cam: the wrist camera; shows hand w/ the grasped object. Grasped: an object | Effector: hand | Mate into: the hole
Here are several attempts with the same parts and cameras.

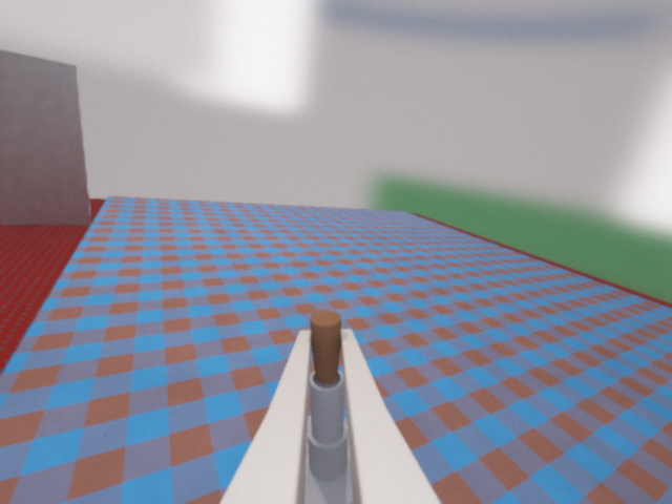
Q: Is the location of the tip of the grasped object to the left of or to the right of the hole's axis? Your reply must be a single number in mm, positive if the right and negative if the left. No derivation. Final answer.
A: 0
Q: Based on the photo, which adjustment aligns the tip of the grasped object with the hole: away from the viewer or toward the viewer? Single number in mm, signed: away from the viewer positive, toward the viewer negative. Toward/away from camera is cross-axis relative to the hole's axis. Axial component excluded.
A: 0
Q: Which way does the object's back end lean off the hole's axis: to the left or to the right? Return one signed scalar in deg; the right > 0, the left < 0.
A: 0.0
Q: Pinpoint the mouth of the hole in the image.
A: (326, 377)
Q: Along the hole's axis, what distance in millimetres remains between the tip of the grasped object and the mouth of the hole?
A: 1 mm

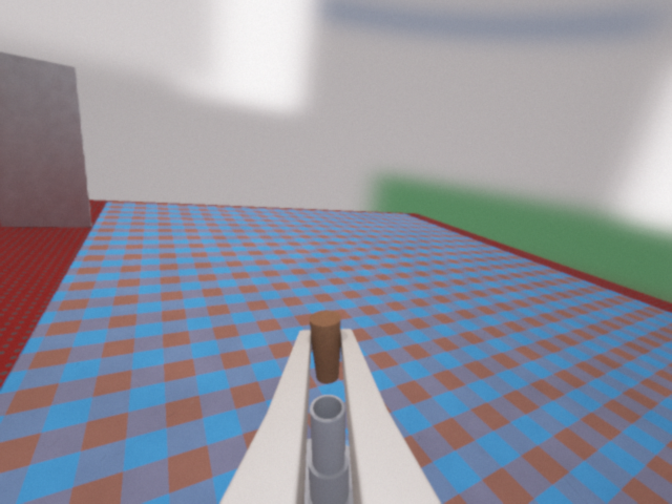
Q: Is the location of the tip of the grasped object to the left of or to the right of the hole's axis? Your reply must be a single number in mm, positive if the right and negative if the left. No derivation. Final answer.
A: 0
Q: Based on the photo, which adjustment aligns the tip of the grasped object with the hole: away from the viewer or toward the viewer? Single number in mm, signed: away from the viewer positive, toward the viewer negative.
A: -7
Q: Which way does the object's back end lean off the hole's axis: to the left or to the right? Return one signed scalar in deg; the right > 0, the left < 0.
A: -0.9
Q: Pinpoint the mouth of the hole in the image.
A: (327, 407)
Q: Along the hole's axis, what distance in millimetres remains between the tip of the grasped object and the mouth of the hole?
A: 12 mm

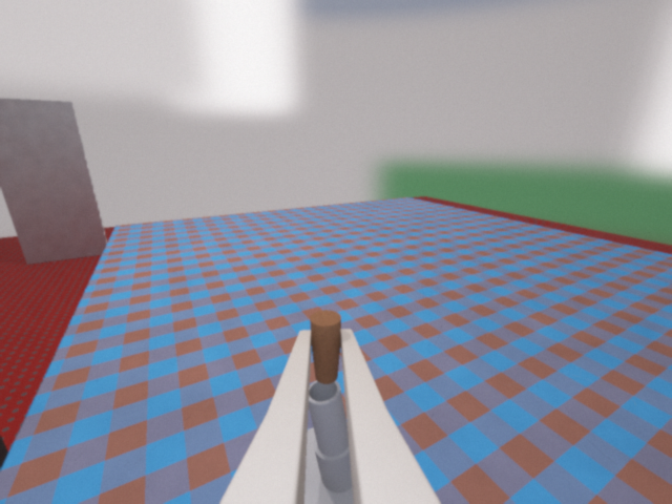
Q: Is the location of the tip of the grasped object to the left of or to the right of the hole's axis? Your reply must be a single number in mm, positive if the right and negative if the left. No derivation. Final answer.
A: 3
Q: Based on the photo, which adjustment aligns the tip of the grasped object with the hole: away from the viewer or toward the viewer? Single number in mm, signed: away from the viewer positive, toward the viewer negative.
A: -3
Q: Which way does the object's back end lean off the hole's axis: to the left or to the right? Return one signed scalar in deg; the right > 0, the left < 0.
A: 8.3
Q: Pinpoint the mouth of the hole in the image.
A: (323, 390)
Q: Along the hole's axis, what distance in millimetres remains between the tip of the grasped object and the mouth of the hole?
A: 5 mm

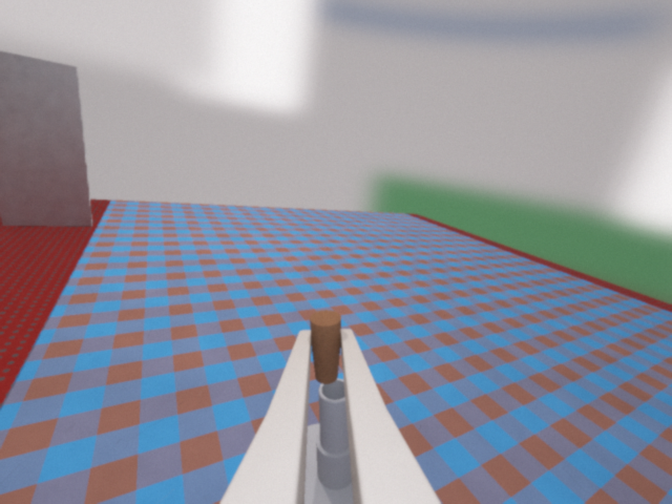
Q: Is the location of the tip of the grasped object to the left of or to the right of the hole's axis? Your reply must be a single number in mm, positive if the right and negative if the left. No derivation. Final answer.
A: -4
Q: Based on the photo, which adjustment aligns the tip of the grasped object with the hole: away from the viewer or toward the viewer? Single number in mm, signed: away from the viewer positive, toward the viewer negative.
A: 2
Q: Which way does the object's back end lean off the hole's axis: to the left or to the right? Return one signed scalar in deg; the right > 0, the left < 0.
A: 0.0
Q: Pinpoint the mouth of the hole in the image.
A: (335, 389)
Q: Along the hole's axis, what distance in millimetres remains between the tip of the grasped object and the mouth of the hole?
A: 10 mm

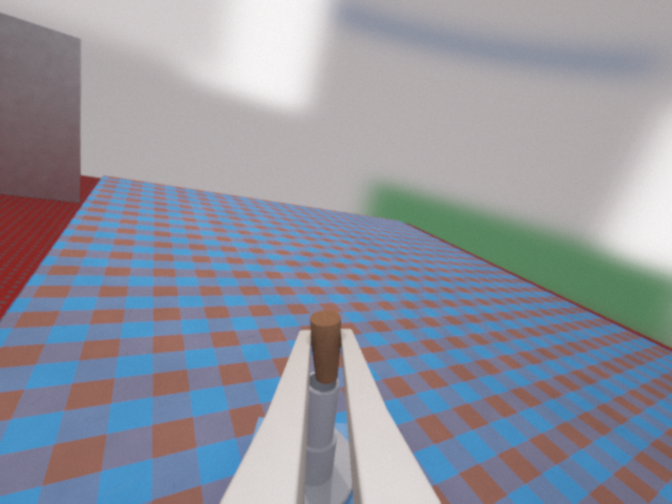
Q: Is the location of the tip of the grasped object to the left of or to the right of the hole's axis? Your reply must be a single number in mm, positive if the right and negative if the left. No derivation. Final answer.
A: 2
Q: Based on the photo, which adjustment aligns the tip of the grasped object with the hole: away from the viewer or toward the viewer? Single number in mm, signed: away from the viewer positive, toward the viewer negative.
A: -1
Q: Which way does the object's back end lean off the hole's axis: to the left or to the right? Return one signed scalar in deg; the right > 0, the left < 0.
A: -5.8
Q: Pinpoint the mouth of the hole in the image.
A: (322, 381)
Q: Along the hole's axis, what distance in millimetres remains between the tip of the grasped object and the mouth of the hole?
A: 3 mm

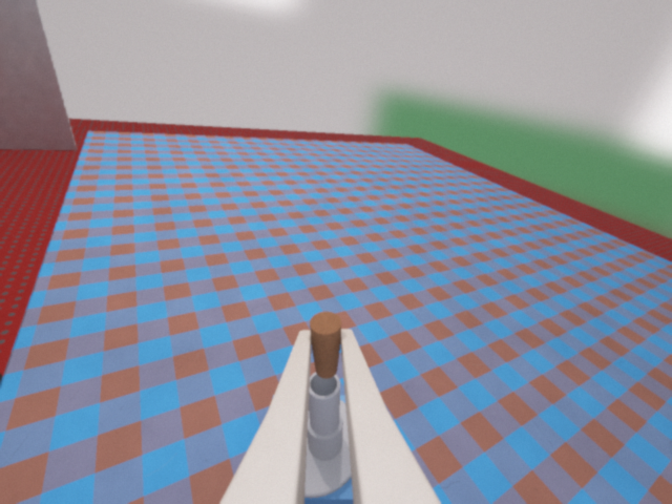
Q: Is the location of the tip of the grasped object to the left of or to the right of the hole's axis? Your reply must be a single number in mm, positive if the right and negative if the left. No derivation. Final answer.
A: 2
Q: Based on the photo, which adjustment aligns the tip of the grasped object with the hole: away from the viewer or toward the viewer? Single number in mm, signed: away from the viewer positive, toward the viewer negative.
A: -2
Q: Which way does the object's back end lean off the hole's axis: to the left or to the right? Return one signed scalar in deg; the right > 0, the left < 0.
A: 0.0
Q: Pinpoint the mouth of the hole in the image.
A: (323, 383)
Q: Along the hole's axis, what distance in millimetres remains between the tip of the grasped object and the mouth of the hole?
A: 8 mm

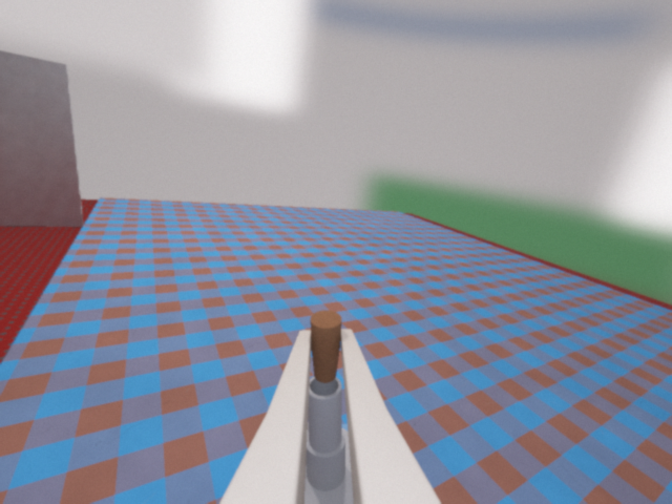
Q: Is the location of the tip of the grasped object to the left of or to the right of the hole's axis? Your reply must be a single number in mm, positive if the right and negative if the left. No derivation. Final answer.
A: 1
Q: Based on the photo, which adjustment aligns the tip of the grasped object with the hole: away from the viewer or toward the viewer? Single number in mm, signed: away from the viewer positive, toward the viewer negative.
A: -5
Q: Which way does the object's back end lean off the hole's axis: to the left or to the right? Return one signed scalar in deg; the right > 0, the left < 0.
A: 1.6
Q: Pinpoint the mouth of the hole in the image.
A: (324, 385)
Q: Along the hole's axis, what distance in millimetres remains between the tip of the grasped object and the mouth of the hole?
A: 2 mm

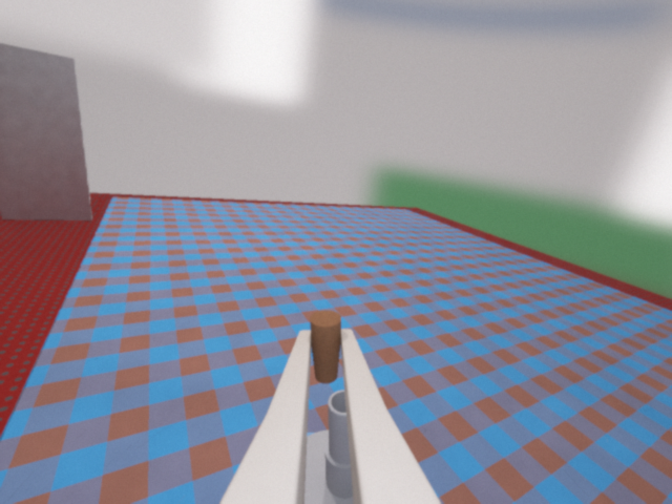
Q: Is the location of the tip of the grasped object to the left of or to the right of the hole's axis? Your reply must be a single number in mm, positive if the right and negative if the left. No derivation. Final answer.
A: -9
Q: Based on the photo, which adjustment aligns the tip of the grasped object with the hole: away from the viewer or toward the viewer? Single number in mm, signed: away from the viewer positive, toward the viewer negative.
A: 1
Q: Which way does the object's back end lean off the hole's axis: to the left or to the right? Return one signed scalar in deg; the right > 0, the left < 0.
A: 0.4
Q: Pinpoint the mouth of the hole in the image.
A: (344, 401)
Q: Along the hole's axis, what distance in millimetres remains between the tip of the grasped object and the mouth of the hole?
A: 17 mm
